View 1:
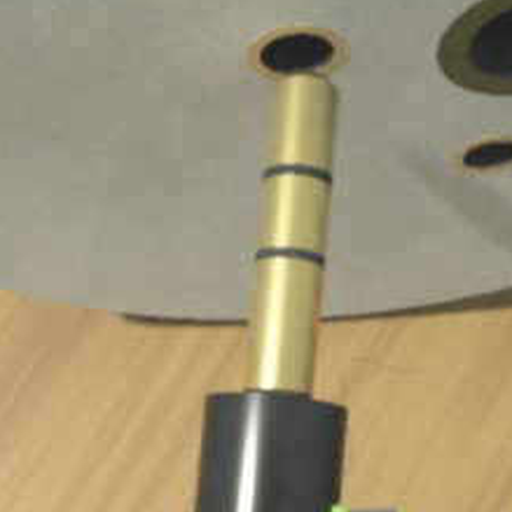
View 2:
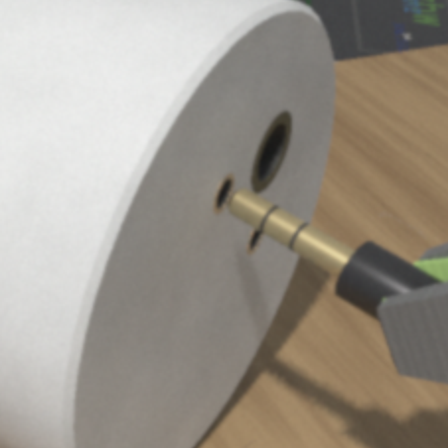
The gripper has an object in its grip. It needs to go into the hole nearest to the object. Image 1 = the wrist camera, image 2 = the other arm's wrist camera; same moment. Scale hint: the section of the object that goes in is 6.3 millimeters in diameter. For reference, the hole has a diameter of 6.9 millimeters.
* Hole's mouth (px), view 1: [297, 54]
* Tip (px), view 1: [307, 81]
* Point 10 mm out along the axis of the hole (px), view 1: [303, 156]
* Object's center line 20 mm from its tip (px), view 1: [287, 294]
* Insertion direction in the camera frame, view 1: [-0.06, -0.98, 0.18]
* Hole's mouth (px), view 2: [223, 193]
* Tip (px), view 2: [234, 199]
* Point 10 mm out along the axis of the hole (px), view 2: [266, 209]
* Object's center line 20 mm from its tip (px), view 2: [312, 244]
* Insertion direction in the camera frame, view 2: [-0.80, -0.38, 0.47]
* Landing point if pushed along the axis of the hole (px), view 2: [225, 195]
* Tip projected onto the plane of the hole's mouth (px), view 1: [305, 58]
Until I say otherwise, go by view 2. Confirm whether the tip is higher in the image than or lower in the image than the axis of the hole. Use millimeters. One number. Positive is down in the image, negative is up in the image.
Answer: 0.2
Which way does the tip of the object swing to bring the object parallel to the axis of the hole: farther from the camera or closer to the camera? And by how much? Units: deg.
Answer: 4.4° closer
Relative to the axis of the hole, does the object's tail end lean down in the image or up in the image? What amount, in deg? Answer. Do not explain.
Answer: 9.3° down
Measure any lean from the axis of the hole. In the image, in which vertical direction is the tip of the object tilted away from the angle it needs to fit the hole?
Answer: Up
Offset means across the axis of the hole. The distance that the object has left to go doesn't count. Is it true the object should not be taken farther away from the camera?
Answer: Yes
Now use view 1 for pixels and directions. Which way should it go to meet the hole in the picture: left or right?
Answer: Left
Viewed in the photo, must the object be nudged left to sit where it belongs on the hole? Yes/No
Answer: Yes
